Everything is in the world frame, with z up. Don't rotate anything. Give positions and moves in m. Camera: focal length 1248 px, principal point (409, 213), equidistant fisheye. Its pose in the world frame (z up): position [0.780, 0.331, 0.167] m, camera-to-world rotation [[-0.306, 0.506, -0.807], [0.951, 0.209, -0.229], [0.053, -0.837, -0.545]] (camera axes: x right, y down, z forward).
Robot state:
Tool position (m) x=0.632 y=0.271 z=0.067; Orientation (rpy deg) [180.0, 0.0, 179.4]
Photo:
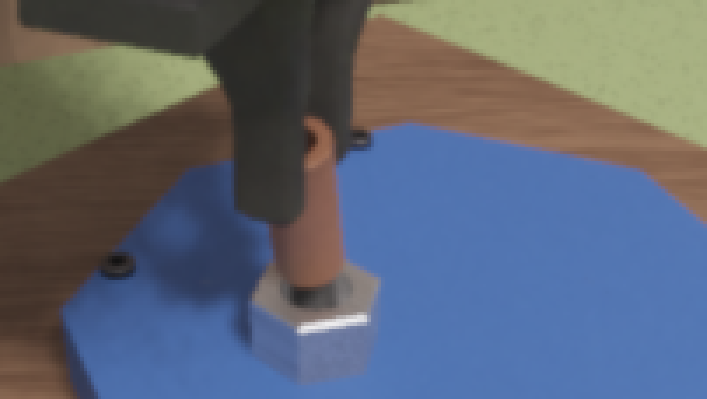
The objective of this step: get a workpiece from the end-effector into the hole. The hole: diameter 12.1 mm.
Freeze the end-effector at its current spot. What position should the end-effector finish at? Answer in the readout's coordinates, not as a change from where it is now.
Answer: x=0.632 y=0.271 z=0.067
